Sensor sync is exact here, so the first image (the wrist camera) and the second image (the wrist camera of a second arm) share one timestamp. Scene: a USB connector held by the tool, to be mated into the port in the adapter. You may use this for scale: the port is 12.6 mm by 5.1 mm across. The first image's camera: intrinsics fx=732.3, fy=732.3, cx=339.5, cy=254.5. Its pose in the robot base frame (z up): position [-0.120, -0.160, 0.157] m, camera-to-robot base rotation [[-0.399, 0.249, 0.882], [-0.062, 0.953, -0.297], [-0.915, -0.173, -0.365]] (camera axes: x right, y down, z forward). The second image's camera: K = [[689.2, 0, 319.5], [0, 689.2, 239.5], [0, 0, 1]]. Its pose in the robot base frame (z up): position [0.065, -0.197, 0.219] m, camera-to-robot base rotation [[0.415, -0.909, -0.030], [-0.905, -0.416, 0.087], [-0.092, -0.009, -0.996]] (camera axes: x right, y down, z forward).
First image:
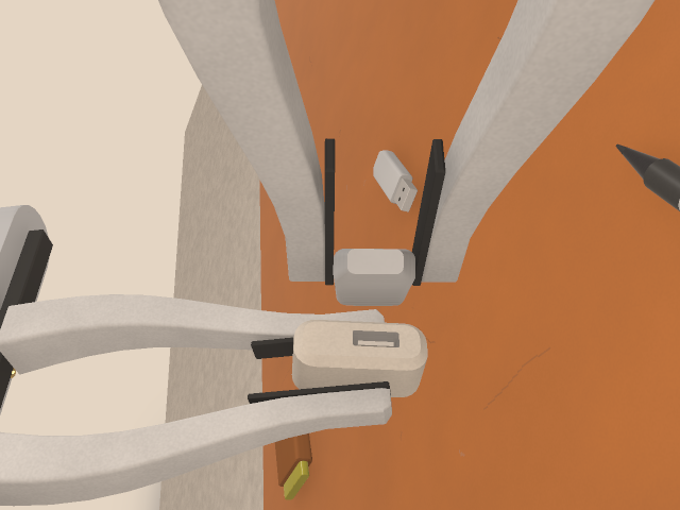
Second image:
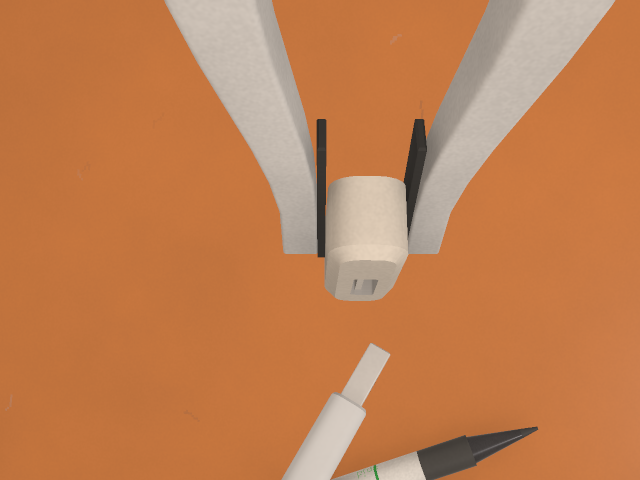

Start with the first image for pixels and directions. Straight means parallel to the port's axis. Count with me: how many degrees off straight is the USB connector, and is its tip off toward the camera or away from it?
31.0 degrees, away from the camera.

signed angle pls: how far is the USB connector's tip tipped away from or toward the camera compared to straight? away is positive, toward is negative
+31.0°

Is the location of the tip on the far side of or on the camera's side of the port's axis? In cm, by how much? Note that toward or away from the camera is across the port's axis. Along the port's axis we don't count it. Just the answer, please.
0.2 cm to the far side

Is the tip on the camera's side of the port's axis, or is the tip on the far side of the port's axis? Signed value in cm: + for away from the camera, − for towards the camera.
0.2

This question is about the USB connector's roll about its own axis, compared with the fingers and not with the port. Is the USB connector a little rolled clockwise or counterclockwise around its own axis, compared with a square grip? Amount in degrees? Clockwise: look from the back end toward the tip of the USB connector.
0.7° clockwise
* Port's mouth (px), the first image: (376, 338)
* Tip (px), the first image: (369, 297)
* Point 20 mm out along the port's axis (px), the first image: (385, 292)
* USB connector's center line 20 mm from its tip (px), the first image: (371, 285)
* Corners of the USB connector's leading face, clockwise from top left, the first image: (345, 288), (392, 288), (392, 306), (345, 305)
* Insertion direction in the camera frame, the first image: [-0.08, 0.67, 0.74]
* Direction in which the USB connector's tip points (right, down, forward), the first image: [0.02, 0.20, 0.98]
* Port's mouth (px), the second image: (363, 287)
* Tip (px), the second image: (377, 355)
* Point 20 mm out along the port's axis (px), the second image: (365, 383)
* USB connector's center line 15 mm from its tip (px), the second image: (340, 420)
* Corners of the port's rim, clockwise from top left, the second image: (353, 279), (378, 279), (372, 294), (349, 294)
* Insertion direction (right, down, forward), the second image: [0.00, -0.95, 0.32]
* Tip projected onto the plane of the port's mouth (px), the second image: (375, 283)
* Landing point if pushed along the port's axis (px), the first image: (363, 331)
